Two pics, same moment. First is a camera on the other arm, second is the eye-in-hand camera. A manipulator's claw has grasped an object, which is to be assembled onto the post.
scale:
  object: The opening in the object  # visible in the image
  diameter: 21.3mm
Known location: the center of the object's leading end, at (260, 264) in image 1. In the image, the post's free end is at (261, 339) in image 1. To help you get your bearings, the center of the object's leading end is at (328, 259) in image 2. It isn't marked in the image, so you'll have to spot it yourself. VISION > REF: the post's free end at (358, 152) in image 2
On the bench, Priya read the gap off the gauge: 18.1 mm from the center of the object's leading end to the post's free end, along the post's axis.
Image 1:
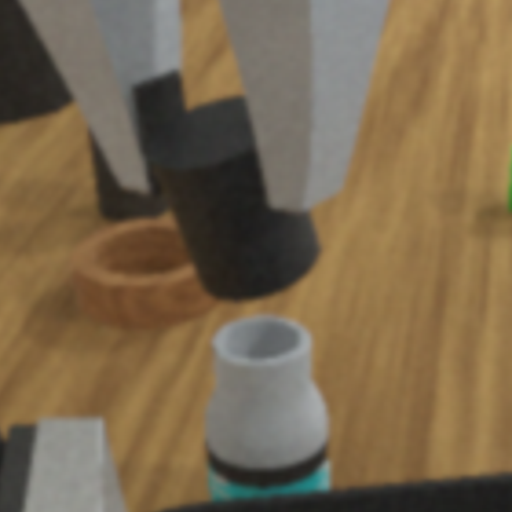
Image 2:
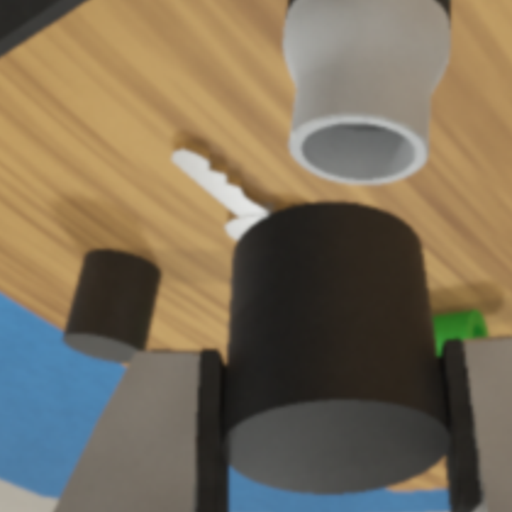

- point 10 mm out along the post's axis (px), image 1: (258, 294)
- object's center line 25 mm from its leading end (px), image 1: (219, 148)
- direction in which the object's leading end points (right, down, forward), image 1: [0.27, 0.72, 0.64]
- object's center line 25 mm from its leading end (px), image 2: (335, 425)
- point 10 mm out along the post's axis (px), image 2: (353, 214)
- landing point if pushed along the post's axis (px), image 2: (339, 143)
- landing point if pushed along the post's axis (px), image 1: (264, 347)
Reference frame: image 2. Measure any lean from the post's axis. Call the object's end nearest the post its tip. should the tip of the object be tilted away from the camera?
no
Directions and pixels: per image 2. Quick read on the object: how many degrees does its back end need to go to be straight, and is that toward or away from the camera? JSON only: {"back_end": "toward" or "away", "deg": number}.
{"back_end": "away", "deg": 14}
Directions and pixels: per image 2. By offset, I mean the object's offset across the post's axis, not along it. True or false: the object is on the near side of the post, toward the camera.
True
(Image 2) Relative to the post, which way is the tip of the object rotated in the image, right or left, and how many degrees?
Left, 6 degrees
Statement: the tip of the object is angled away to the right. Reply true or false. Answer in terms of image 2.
false
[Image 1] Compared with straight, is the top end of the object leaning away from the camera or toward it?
Toward
